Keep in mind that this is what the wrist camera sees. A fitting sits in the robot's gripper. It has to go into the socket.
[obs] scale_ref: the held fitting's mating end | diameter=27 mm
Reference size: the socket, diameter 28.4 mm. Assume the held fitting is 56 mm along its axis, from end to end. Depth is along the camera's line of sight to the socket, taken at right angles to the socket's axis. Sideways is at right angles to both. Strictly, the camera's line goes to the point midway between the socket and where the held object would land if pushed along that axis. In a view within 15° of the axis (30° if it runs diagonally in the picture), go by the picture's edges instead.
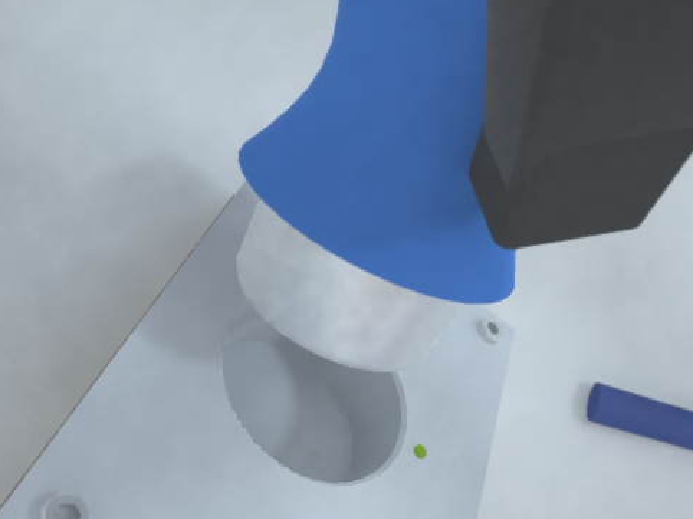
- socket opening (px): [319, 382]
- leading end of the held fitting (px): [333, 304]
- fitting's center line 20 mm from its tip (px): [408, 158]
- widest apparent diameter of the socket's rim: 208 px
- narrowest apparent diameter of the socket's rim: 152 px
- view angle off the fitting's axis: 63 degrees
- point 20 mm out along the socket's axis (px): [409, 304]
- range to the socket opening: 9.2 cm
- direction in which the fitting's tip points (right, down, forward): [-0.39, 0.73, 0.57]
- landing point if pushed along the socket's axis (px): [294, 343]
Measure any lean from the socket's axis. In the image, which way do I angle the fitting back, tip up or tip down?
Tip up
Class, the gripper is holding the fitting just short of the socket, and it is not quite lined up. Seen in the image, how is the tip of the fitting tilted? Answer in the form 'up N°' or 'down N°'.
down 16°
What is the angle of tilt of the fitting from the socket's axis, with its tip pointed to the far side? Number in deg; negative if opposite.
-13
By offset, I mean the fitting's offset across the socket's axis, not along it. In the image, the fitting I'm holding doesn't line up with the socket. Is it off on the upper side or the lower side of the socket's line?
upper
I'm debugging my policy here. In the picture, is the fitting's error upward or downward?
Upward
